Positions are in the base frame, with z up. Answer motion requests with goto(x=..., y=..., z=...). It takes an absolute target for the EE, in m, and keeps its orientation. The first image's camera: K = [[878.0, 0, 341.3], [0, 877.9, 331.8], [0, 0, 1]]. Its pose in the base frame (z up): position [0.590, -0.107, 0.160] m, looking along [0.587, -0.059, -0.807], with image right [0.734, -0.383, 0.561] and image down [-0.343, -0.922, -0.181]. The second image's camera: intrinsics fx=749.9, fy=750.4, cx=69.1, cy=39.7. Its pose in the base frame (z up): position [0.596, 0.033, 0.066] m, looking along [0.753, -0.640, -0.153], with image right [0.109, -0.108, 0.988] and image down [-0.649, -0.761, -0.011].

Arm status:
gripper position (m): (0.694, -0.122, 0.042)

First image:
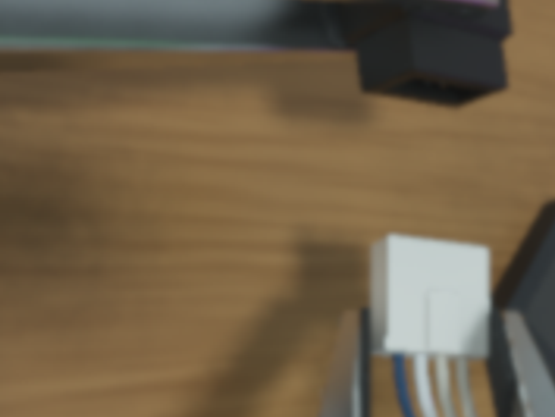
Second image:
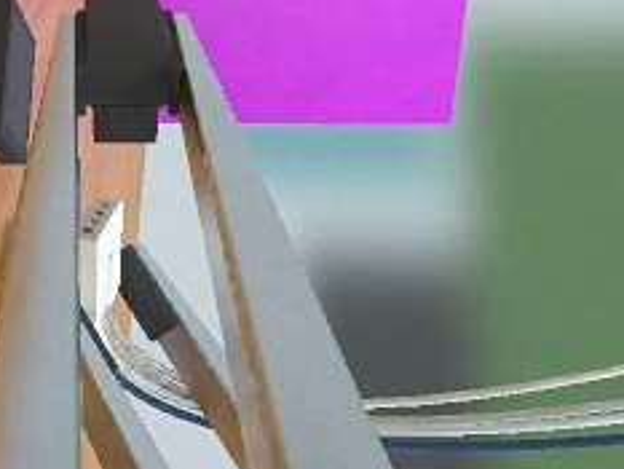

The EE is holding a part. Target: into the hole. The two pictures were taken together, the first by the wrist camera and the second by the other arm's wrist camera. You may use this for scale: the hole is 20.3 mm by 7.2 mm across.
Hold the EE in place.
goto(x=0.694, y=-0.122, z=0.042)
